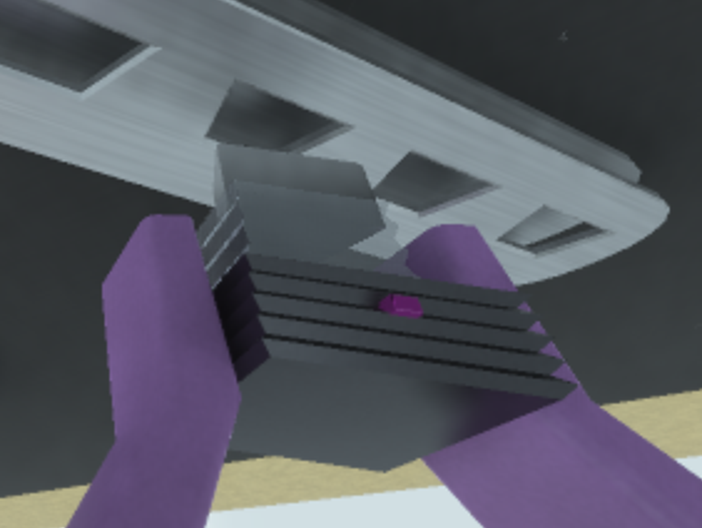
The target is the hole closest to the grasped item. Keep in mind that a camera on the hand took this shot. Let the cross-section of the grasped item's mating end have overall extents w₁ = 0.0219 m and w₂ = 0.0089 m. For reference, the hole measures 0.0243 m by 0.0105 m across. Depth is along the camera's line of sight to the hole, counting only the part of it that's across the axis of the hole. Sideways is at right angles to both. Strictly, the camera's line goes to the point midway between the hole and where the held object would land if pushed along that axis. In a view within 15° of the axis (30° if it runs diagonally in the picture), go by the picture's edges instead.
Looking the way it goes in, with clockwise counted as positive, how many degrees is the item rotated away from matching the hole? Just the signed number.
-18
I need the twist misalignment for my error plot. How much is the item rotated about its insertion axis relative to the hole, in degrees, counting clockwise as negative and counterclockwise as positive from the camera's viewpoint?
18°
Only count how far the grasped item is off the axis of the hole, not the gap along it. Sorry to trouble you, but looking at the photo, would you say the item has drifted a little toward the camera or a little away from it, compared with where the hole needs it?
toward
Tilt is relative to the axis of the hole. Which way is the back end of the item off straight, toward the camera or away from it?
Toward the camera, by 8°.
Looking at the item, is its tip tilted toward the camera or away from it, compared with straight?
away
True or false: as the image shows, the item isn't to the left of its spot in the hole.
False
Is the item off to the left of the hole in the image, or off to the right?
It's off to the left.
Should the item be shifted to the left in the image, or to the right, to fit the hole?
It should be shifted to the right.
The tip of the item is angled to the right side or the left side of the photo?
It is angled to the right side.
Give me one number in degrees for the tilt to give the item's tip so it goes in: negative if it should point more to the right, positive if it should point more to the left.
+4°
